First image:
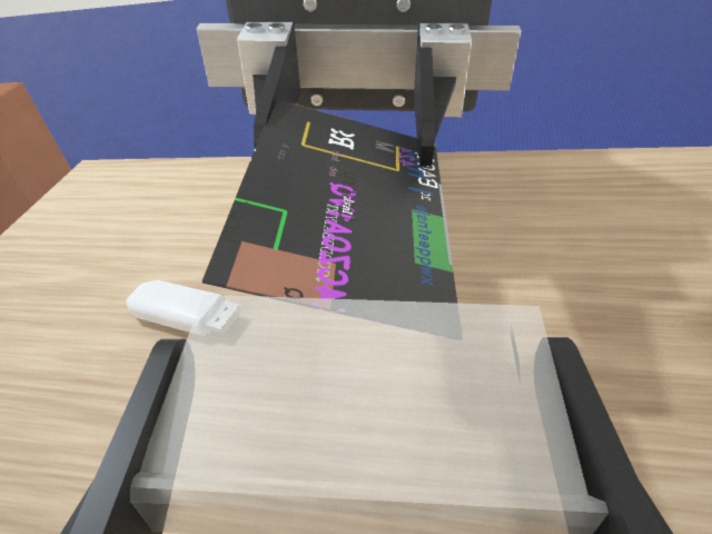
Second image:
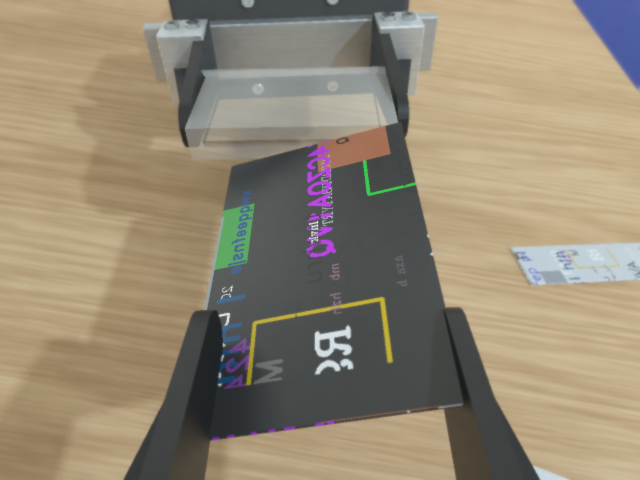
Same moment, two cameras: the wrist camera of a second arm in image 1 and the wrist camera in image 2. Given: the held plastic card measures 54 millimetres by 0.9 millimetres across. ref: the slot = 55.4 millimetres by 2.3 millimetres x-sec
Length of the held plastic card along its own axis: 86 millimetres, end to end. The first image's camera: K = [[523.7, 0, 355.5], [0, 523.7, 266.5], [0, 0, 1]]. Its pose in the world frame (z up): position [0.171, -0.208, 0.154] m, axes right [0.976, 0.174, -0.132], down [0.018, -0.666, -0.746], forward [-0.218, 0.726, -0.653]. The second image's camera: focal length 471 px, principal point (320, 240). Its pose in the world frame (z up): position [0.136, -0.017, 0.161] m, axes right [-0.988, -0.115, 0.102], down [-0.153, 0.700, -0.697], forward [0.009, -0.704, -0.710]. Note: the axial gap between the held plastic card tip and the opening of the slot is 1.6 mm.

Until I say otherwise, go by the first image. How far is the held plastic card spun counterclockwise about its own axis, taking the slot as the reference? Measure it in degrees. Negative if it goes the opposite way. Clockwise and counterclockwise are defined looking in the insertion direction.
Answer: 16
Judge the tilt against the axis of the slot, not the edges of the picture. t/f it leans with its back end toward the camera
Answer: false
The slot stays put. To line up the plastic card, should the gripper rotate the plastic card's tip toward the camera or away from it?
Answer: Rotate the tip 3° away from the camera.
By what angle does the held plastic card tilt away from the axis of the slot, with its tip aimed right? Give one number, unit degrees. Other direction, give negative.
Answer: 0
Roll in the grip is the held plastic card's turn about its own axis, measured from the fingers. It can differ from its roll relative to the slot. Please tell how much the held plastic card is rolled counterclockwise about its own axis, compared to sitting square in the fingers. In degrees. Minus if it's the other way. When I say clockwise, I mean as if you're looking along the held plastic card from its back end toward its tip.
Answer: 16
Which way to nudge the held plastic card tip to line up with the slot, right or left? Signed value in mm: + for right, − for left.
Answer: 6
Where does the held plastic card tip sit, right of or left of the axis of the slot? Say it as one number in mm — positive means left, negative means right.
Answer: 6
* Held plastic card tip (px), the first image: (336, 312)
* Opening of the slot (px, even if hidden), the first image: (368, 319)
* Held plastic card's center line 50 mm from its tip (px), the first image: (350, 180)
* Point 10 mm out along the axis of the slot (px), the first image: (370, 283)
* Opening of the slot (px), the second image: (292, 142)
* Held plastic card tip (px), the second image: (313, 145)
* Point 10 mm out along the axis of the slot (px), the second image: (291, 161)
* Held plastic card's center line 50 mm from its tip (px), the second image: (314, 271)
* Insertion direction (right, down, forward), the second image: [0.00, -0.69, 0.73]
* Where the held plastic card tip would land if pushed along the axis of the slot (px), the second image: (313, 142)
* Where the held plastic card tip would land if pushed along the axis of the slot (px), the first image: (335, 318)
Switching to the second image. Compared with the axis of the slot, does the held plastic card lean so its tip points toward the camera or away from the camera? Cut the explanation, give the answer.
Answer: Toward
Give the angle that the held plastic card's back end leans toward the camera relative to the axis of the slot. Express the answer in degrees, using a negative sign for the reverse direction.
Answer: -3
